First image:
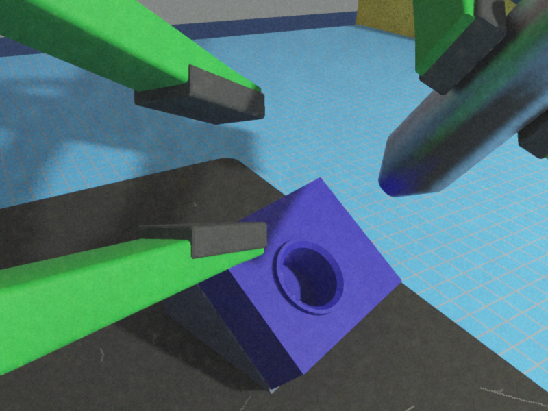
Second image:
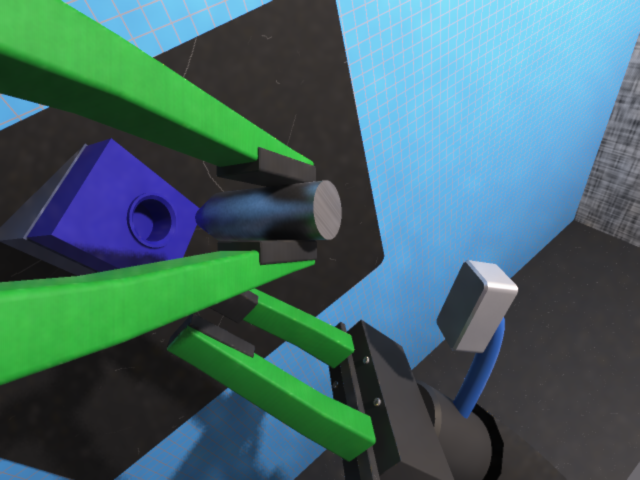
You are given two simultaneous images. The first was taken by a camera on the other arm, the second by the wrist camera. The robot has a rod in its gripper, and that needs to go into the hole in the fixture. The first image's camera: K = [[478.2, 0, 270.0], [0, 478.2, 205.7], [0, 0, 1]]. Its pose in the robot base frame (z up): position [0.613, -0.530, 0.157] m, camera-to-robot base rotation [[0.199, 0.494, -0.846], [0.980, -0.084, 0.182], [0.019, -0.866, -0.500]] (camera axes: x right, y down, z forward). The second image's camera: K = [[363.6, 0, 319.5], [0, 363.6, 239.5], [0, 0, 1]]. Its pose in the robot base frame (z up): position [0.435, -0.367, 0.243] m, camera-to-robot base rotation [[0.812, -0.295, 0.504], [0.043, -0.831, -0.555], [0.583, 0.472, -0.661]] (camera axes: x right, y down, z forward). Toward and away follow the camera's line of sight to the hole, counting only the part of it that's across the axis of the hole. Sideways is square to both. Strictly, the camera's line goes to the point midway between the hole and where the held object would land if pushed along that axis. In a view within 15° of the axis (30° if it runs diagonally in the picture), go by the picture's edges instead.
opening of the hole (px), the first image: (312, 274)
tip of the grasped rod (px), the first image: (390, 185)
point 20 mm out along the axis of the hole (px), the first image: (340, 252)
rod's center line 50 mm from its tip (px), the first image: (509, 78)
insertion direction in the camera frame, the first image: [-0.45, 0.50, 0.74]
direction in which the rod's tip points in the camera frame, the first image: [-0.43, 0.51, 0.74]
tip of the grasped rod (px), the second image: (202, 218)
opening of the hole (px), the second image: (155, 220)
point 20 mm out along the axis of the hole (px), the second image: (178, 217)
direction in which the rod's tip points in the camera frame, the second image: [-0.87, 0.02, 0.49]
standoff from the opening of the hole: 50.6 mm
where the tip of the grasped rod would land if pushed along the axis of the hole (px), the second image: (139, 225)
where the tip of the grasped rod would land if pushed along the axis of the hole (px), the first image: (311, 250)
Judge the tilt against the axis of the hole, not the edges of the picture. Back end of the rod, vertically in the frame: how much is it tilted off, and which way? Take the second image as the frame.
2°, down
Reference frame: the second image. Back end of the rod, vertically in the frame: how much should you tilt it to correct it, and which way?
2°, up
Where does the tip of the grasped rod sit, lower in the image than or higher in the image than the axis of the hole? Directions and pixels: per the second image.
lower
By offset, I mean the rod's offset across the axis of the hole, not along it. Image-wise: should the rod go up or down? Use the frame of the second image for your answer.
Up
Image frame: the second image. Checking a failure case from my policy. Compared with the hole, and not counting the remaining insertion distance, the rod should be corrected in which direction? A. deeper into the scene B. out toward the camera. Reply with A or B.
A
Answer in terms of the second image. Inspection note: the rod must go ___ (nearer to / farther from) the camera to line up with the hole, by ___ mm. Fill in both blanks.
Farther from, 10.6 mm
